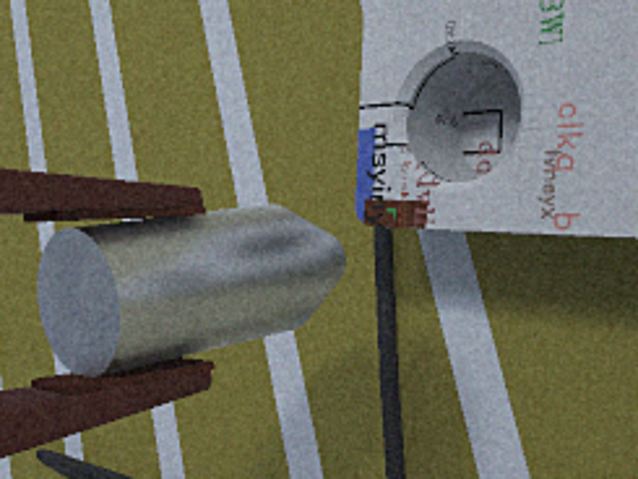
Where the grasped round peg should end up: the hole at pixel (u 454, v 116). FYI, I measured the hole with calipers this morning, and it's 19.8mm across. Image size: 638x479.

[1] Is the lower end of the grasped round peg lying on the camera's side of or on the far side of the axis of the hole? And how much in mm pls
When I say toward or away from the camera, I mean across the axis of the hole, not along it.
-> Far side, 15 mm
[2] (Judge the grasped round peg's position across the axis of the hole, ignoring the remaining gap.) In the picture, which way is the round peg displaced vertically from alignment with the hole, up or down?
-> Down
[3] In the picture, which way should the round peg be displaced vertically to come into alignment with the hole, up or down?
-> Up
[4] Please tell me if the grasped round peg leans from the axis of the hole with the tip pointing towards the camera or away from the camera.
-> Away
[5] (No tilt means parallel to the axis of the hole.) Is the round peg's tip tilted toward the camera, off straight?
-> No.
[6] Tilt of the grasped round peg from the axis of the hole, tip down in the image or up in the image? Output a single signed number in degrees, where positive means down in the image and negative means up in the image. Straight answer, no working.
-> -7.6
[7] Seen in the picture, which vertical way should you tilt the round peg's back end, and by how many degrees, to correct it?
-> Up, 7.6°
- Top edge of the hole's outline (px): (461, 50)
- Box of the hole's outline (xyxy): [400, 50, 514, 181]
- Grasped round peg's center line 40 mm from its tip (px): (122, 294)
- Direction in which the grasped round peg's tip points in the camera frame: [0.81, -0.09, 0.58]
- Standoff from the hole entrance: 9 mm
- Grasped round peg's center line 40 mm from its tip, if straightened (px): (119, 254)
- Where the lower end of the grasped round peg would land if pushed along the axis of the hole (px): (362, 259)
